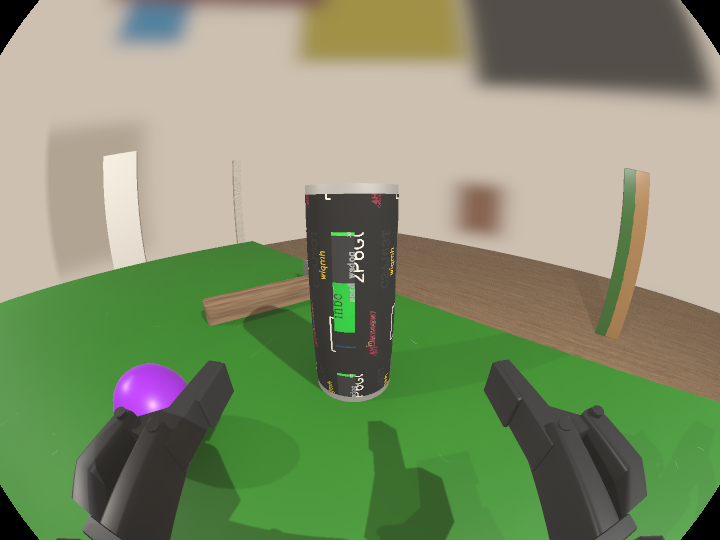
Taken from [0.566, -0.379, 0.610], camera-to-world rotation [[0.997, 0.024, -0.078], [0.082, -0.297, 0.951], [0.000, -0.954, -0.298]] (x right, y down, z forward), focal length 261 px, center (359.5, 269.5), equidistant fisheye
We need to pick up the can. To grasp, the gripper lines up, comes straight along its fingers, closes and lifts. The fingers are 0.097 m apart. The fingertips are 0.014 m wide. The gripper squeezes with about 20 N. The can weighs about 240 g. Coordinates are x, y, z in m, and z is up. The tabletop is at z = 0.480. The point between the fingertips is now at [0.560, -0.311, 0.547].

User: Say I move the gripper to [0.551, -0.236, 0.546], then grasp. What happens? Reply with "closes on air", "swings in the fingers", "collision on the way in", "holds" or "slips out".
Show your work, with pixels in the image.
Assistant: Open fingertips: [277, 299] and [433, 299]
Their height above the table: 0.066 m
Way in: clear.
The fingers overlap it by 0.020 m from their tips.
Width at the pads: 0.050 m
Once gripped, the pads press on it about 15° from head-on.
Weight: about 240 g
Center of mass: [352, 294]
The pads can hold that.
Answer: holds

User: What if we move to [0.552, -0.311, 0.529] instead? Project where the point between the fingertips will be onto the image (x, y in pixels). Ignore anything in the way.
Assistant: [339, 416]

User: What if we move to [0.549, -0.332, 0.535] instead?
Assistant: [319, 449]

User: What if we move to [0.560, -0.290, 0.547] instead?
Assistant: [363, 351]

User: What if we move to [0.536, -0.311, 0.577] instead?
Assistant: [281, 304]

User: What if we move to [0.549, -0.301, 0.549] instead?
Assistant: [334, 362]

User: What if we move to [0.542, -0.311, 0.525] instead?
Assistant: [314, 419]

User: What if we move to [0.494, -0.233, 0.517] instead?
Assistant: [275, 332]

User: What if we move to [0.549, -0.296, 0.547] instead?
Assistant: [334, 359]
